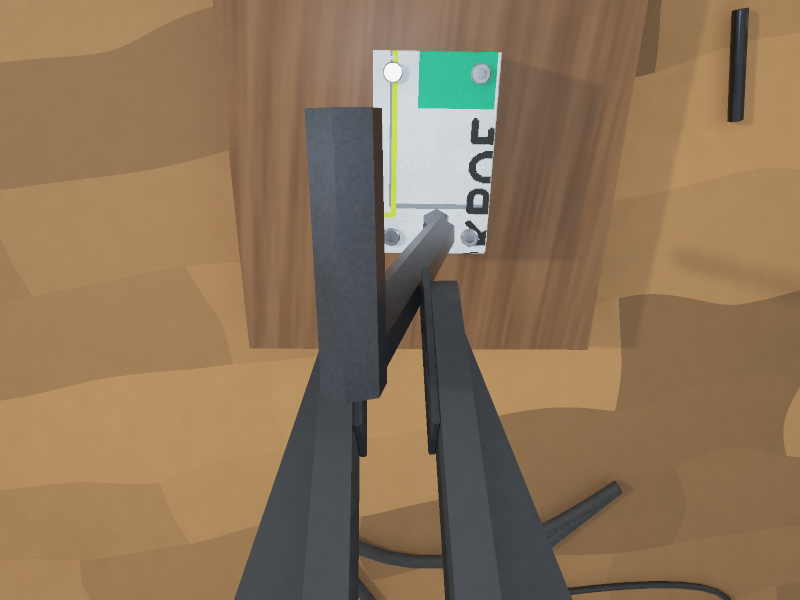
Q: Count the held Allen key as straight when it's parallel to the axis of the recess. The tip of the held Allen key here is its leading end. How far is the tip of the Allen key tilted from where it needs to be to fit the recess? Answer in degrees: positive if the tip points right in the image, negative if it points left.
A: +10.2°
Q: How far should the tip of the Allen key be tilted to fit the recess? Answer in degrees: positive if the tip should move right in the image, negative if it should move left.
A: -10.2°
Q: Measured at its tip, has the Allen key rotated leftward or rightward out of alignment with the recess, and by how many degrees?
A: Rightward, 10.2°
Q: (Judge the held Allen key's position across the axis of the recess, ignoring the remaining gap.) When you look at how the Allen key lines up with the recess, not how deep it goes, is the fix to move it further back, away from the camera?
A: Yes
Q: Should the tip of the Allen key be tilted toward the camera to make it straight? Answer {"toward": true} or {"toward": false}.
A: {"toward": true}
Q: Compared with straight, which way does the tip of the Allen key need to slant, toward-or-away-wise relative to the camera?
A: Toward the camera
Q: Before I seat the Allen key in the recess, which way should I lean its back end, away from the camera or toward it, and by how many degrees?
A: Away from the camera, by 9.8 degrees.
